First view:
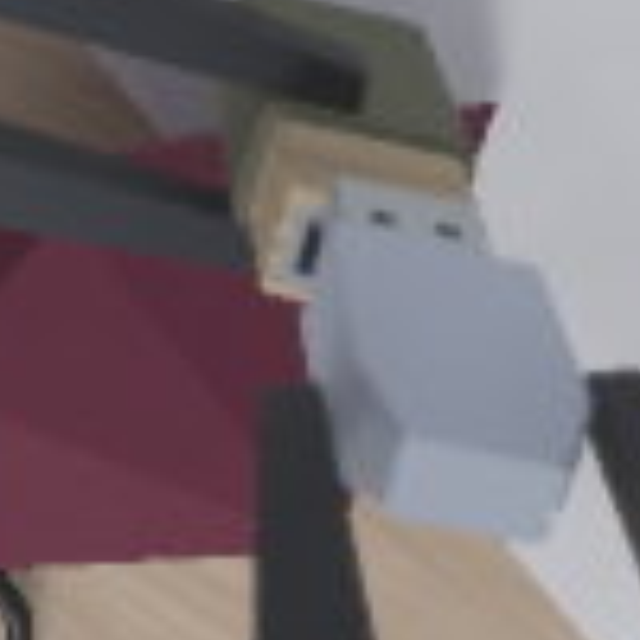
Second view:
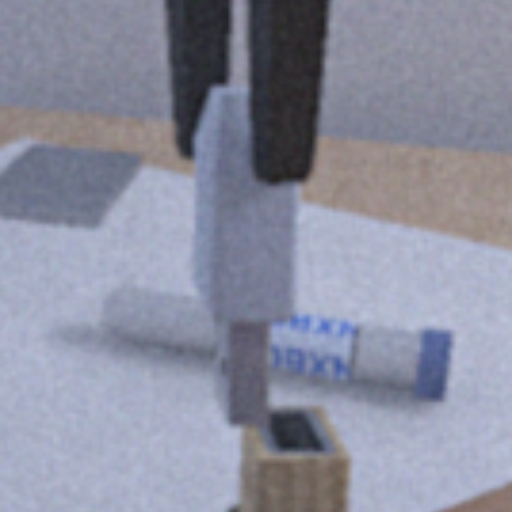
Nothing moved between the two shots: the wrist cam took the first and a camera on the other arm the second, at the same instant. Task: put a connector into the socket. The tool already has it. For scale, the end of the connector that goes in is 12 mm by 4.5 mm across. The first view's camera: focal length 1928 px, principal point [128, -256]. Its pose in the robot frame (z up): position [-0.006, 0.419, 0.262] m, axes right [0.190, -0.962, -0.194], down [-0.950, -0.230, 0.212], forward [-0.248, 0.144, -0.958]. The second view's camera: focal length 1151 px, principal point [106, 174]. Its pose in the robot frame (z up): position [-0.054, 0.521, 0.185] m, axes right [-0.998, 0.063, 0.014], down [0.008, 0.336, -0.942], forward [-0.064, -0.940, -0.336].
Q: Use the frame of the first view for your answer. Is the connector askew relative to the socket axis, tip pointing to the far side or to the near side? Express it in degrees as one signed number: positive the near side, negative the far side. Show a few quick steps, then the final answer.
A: Tip at [398, 214]
30 mm back along its center line: [460, 440]
If it were straight, that would be at [467, 441]
The difference has a component of 2.5 px to the near side
At about 13.37 px/mm, that's 2.5 / 13.37 = 0.2 mm
Its rear end leans asin(0.2 / 30) = 0° that way
So: 0

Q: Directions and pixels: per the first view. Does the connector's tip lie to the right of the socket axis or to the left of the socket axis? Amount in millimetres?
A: 2.9 mm right

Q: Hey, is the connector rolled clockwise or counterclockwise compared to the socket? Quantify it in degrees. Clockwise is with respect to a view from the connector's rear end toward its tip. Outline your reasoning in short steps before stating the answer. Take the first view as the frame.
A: Across its tip, its midline runs from [325, 199] to [470, 229]
Matched to the socket, that would run from [326, 197] to [469, 231]
So it's rolled about 2° counterclockwise
So: 2° counterclockwise

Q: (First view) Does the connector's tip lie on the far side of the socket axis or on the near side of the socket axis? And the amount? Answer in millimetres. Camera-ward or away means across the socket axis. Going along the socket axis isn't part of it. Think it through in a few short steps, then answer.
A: The first view: tip at [398, 214], socket at [375, 262]
The second view: tip at [239, 408], socket at [292, 430]
Let g be the gap along the axis, d the offset away from the first view's camera, and s the offset to the right in the first view
s ≈ 2.9 mm
In the first view it looks -3.1 mm out along the axis: 0.51 g + 0.86 d - 0.01 s = -3.1
In the second view it looks 2.1 mm out along the axis: 0.94 g + 0.22 d + 0.26 s = 2.1
Solving: g = 2.6 mm, d = -5.1 mm
So: 5.1 mm to the near side

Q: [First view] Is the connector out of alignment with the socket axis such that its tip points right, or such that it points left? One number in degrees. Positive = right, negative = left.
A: 1

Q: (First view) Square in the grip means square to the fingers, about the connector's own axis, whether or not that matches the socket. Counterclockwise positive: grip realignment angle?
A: +15°

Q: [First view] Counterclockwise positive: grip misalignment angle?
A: -15°

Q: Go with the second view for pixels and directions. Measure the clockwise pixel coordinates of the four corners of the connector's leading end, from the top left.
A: [212, 390], [251, 390], [269, 427], [226, 428]

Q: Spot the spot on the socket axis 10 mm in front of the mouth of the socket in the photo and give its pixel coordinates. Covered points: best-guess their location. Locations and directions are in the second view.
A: [294, 343]

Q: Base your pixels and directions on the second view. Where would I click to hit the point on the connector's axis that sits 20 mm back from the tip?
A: [243, 231]

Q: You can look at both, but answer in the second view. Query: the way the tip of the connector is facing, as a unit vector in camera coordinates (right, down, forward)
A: [0.00, 0.99, 0.14]

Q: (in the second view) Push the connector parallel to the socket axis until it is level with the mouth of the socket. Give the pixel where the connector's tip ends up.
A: [239, 431]

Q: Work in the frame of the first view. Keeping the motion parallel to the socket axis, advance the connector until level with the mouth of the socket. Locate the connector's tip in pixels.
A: [393, 198]
